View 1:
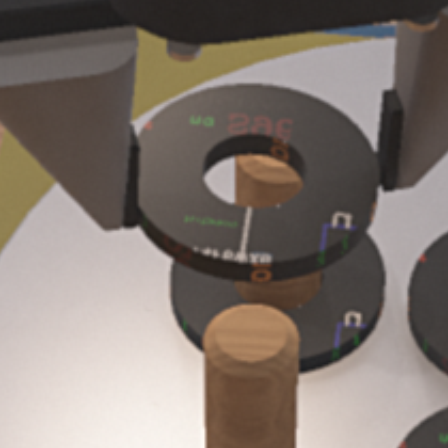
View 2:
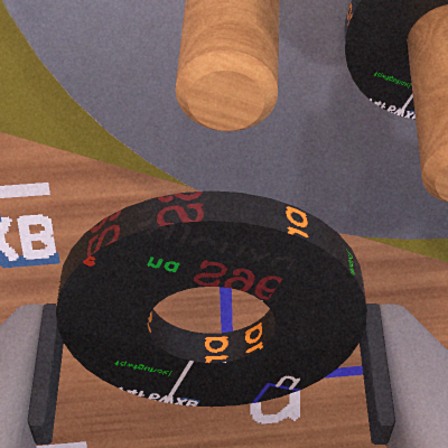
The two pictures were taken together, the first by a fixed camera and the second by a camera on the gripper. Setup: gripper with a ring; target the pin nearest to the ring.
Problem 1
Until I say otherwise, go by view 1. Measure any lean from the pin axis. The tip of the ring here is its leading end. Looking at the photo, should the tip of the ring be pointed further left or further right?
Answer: It should be pointed further right.

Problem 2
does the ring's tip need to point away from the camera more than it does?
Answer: yes

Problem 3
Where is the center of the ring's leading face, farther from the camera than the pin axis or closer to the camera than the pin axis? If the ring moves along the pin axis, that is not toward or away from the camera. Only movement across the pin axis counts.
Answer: Closer

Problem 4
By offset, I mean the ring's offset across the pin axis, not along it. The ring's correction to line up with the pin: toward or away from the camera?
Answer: Away
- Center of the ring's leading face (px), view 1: (253, 192)
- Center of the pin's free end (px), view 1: (251, 333)
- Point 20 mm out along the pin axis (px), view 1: (252, 252)
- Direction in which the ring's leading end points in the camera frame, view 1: [-0.12, 0.73, 0.67]
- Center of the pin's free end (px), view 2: (225, 101)
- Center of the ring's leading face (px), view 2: (211, 296)
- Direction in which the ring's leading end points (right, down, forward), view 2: [0.00, -0.81, 0.59]
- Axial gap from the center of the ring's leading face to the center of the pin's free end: 35.4 mm
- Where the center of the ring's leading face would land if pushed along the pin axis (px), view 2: (224, 107)
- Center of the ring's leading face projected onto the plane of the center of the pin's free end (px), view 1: (251, 338)

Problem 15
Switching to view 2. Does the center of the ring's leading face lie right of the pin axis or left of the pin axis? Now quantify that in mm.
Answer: Left, 0.2 mm

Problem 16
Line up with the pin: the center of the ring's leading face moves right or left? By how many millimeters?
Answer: Right, 0.2 mm
